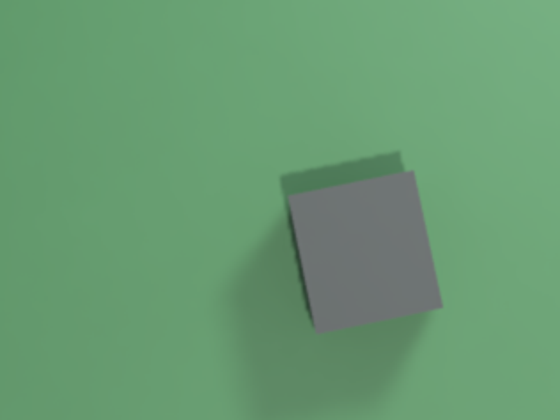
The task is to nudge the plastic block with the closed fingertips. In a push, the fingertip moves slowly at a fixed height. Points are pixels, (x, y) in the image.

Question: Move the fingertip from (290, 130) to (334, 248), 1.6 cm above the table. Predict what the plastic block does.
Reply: It slides, and turns counterclockwise by about 45° (seen from above).
